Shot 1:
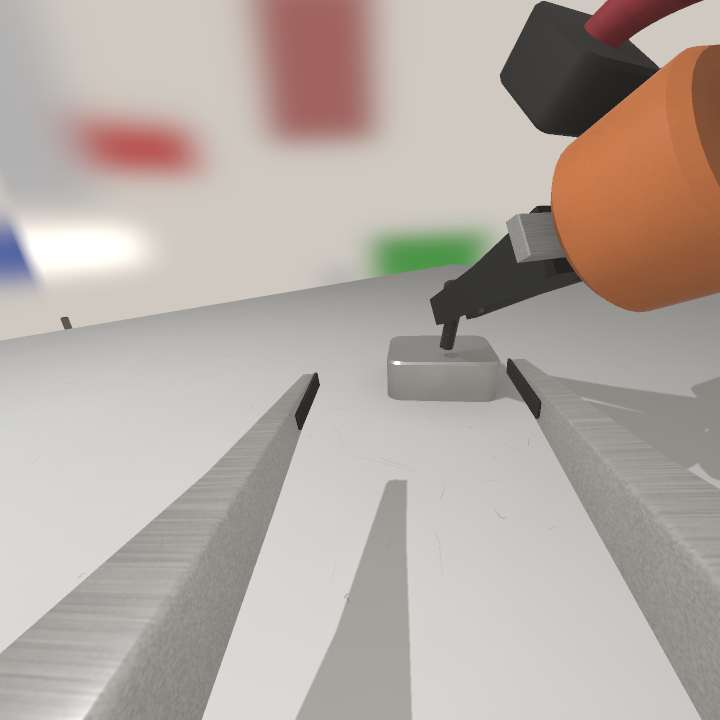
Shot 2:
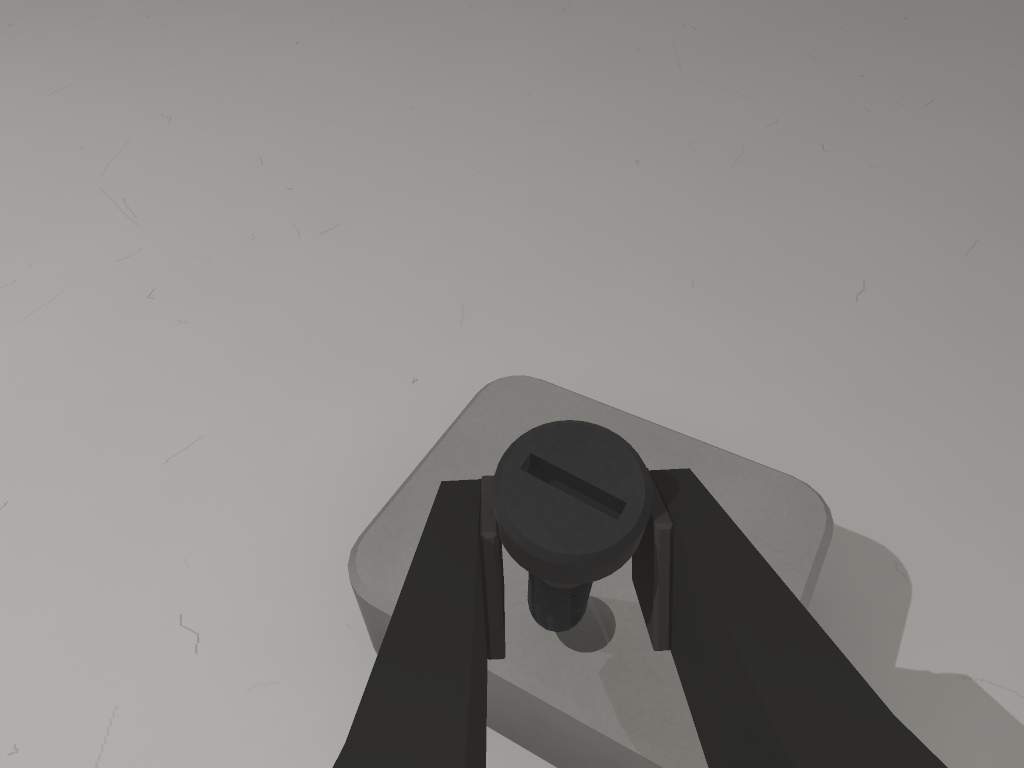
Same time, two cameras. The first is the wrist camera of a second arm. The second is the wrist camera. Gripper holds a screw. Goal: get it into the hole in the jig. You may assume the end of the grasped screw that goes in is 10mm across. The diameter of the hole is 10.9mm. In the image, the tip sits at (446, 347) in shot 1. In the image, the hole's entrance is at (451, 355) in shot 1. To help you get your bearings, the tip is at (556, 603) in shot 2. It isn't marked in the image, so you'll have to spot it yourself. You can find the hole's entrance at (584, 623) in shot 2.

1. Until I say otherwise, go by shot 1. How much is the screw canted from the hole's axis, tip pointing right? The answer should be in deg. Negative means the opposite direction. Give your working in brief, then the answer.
Tip at (446, 347)
10 mm back along its center line: (448, 334)
If it were straight, that would be at (446, 333)
The difference has a component of 2.0 px right
At about 1.47 px/mm, that's 2.0 / 1.47 = 1.4 mm
Its upper end leans asin(1.4 / 10) = 8° that way, so its tip points left
Answer: -8
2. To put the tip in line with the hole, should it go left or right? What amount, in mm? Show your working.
Tip at (446, 347), hole at (451, 355)
Gap along the axis ≈ 7.2 mm
Pushed straight in, it lands at (445, 356)
Its miss has a component of 5.6 px left
Scale that way ≈ 1.42 px/mm
Offset = 5.6 / 1.42 = 3.9 mm
Answer: 3.9 mm right
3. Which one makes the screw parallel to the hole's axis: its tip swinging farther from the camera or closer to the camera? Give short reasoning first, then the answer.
If it were straight, the screw would be seen about 71° from end-on
It's seen about 63° from end-on
Its upper end leans 71 - 63 = 8° closer to the camera, so its tip points farther from the camera
Answer: Closer
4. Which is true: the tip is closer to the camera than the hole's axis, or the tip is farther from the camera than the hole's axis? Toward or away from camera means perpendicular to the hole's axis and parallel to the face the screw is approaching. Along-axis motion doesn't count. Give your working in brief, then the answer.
Shot 1: tip at (446, 347), hole at (451, 355)
Shot 2: tip at (556, 603), hole at (584, 623)
Let g be the gap along the axis, d the offset away from shot 1's camera, and s the offset to the right in shot 1
s ≈ -4.0 mm
In shot 1 it looks 5.7 mm out along the axis: 0.94 g + 0.35 d = 5.7
In shot 2 it looks 2.7 mm out along the axis: 0.45 g + 0.78 d - 0.43 s = 2.7
Solving: g = 7.1 mm, d = -2.9 mm
Answer: Closer
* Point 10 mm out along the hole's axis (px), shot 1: (452, 342)
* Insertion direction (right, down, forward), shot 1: [0.05, 0.92, 0.38]
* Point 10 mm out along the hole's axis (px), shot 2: (586, 594)
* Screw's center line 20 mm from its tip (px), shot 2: (562, 562)
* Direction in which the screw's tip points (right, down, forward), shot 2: [0.01, 0.53, 0.85]
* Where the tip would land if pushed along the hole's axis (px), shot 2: (556, 623)
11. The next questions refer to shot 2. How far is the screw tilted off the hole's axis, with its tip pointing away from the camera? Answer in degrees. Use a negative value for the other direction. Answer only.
11
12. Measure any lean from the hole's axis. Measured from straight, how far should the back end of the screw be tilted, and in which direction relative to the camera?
11°, away from the camera
